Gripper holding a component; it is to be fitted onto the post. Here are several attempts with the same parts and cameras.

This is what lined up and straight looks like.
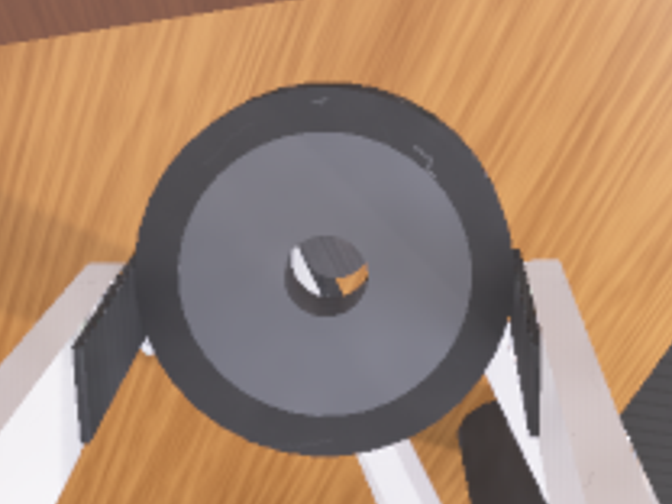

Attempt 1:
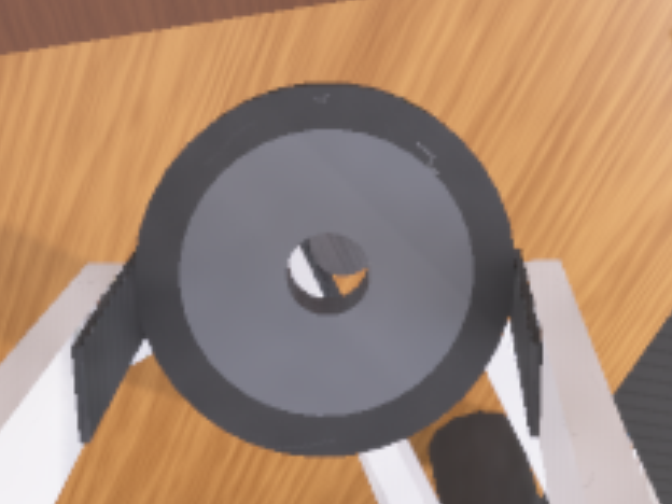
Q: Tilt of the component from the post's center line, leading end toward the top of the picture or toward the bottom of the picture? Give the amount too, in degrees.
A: down, 1 degree
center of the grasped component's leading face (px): (328, 259)
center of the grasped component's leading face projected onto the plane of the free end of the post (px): (331, 243)
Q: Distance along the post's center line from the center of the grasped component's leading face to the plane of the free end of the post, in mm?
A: Unclear when looking along the axis: roughly 1 to 19 mm. A look from the side would settle it.

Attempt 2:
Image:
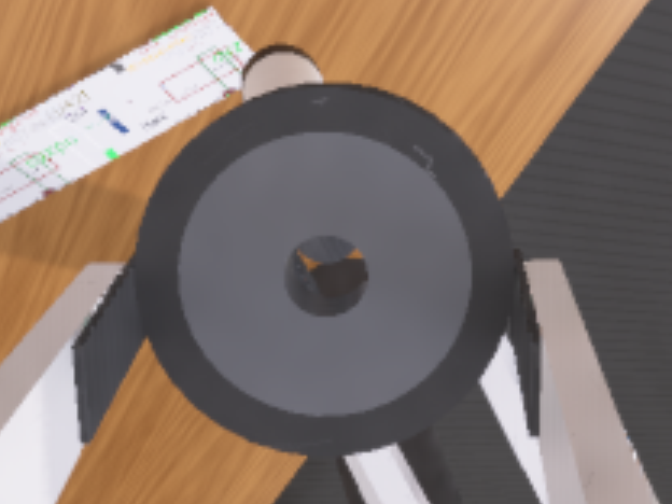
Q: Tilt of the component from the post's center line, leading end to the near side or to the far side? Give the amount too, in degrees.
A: far side, 11 degrees
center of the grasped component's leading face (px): (331, 258)
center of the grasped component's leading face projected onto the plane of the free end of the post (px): (326, 242)
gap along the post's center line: 6 mm

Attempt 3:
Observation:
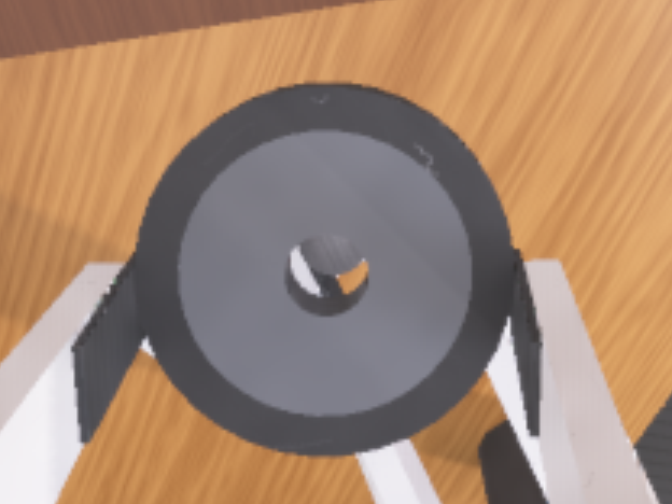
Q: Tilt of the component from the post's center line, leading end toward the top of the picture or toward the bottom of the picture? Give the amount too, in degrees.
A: 0 degrees
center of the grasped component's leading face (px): (330, 258)
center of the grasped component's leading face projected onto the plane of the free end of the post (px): (333, 251)
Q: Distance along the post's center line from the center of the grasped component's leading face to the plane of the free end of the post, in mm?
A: Unclear when looking along the axis: roughly 0 to 13 mm. A look from the side would settle it.

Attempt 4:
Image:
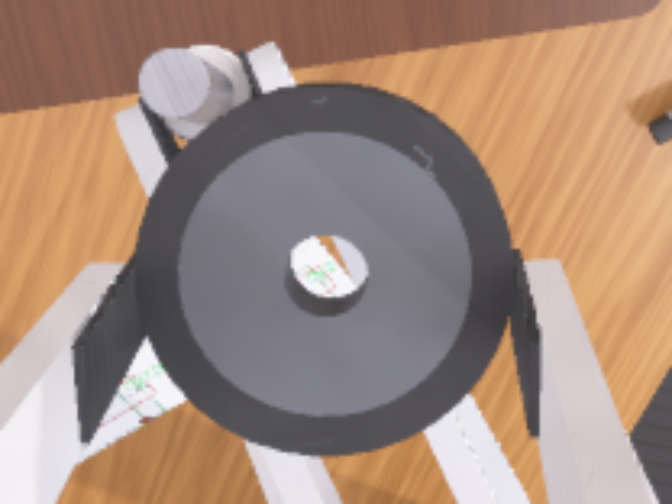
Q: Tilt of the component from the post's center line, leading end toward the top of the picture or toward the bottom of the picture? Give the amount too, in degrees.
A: up, 9 degrees
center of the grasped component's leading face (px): (331, 258)
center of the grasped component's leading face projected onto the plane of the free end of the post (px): (333, 254)
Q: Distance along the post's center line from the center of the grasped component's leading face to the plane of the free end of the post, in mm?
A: Unclear when looking along the axis: roughly 0 to 17 mm. A look from the side would settle it.
